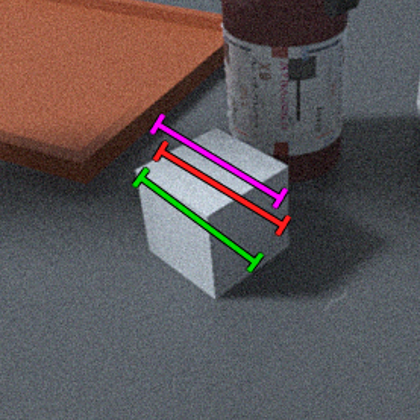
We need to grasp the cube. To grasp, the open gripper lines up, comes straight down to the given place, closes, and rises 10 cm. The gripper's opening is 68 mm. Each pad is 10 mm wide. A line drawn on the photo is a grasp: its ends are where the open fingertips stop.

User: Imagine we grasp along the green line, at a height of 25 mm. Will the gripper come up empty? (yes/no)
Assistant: no
